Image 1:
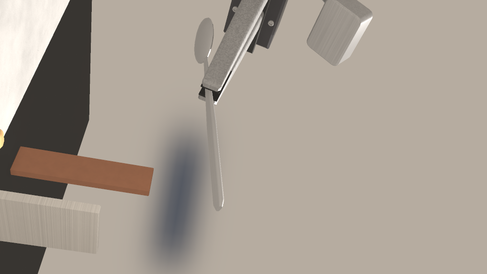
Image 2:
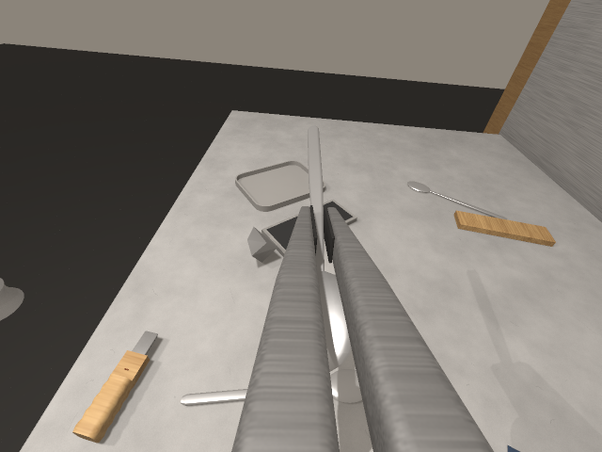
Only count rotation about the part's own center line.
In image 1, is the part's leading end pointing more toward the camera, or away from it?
Toward

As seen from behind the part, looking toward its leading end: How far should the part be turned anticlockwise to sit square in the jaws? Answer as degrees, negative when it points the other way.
-17

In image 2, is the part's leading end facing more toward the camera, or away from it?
Away

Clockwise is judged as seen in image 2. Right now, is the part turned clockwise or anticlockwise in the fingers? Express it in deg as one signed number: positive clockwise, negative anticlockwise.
-17

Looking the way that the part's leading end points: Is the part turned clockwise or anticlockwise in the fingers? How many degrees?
Anticlockwise, 17 deg

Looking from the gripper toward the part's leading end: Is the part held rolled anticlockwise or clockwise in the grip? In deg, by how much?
Anticlockwise, 17 deg
